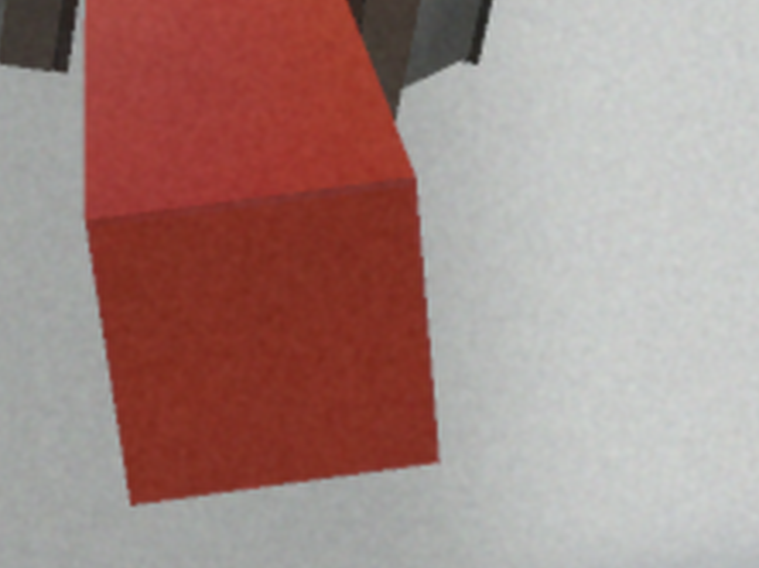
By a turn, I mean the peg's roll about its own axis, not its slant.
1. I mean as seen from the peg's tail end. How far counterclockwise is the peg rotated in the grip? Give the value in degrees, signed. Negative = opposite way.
-16
